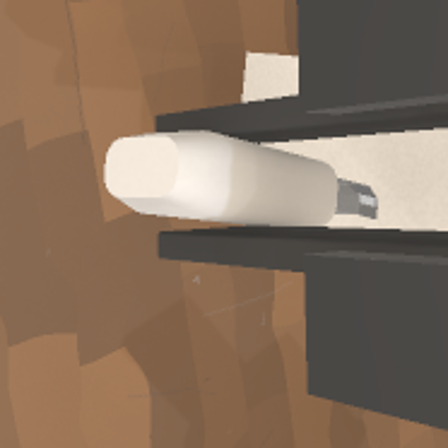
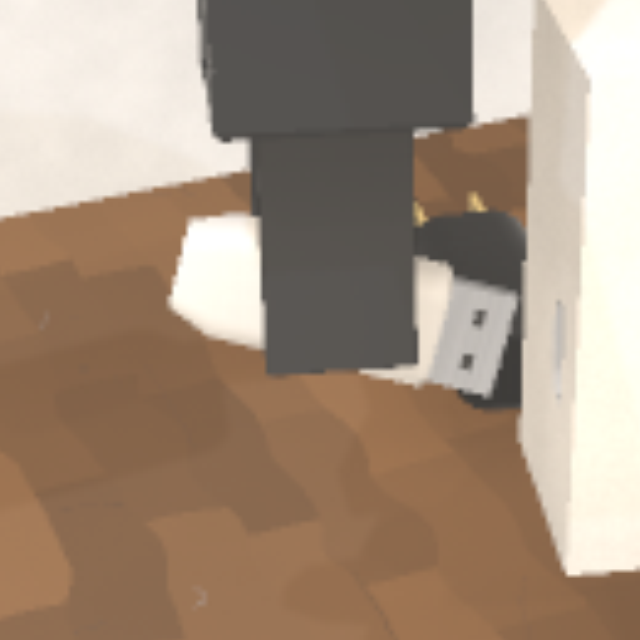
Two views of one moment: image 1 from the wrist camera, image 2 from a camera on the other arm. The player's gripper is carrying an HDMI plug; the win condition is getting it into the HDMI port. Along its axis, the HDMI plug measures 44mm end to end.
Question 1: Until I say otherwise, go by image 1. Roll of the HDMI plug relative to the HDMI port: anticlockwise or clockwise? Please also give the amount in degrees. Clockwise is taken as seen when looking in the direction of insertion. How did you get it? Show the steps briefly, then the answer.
Across its leading end, its midline runs from [320, 213] to [321, 185]
Matched to the HDMI port, that would run from [317, 213] to [323, 186]
So it's rolled about 11° anticlockwise
Answer: 11 degrees anticlockwise

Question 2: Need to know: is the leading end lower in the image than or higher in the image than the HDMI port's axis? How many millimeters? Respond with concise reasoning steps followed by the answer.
Leading end at [320, 199], HDMI port at [345, 195]
Gap along the axis ≈ 7.4 mm
Pushed straight in, it lands at [352, 198]
Its miss has a component of 3.3 px toward the bottom of the picture
Scale that way ≈ 6.0 px/mm
Offset = 3.3 / 6.0 = 0.5 mm
Answer: 0.5 mm lower

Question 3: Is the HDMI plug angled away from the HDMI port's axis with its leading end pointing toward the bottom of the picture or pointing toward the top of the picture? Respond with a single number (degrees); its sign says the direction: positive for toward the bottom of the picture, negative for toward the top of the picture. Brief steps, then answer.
Leading end at [320, 199]
30 mm back along its center line: [209, 179]
If it were straight, that would be at [164, 205]
The difference has a component of 24.1 px toward the top of the picture
At about 7.46 px/mm, that's 24.1 / 7.46 = 3.2 mm
Its back end leans asin(3.2 / 30) = 6° that way, so its leading end points toward the bottom of the picture
Answer: 6

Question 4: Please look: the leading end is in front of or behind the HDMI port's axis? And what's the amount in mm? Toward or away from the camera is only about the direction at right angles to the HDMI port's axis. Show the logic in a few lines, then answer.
Image 1: leading end at [320, 199], HDMI port at [345, 195]
Image 2: leading end at [503, 342], HDMI port at [558, 349]
Let g be the gap along the axis, d the offset away from image 1's camera, and s the offset downward in image 1
s ≈ 0.5 mm
In image 1 it looks 3.9 mm out along the axis: 0.69 g + 0.72 d = 3.9
In image 2 it looks 7.1 mm out along the axis: 0.98 g + 0.07 d - 0.19 s = 7.1
Solving: g = 7.5 mm, d = -1.7 mm
Answer: 1.7 mm in front

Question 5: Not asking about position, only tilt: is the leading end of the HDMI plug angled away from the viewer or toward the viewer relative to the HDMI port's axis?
Away

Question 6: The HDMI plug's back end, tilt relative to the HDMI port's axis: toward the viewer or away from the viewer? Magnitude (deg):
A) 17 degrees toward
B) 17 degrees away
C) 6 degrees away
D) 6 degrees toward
A
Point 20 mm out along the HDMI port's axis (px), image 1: [253, 198]
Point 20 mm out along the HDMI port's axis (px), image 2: [409, 360]
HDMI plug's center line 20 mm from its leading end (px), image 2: [356, 306]
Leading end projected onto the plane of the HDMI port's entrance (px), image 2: [559, 338]
